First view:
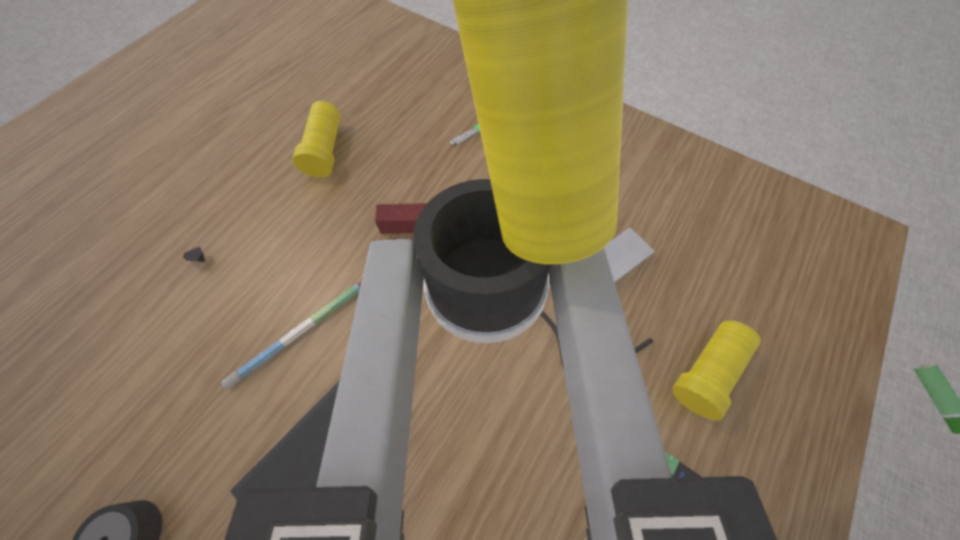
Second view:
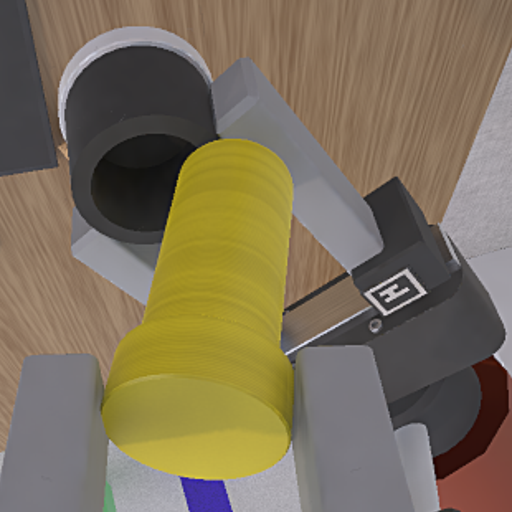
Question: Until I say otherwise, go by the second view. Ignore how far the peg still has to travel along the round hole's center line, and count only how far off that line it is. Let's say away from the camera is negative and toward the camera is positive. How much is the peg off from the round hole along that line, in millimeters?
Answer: +2.8 mm

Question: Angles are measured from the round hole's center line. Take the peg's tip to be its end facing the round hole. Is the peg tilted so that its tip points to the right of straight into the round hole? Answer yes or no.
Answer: yes

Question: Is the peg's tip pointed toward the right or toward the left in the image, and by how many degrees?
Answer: Toward the right, 16°

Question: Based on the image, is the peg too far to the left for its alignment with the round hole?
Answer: No

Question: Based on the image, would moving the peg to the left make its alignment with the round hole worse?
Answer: No

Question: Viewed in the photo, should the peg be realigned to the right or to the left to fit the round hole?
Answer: Left

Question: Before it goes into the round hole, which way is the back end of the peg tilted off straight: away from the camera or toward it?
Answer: The back end is tilted 8° toward the camera.
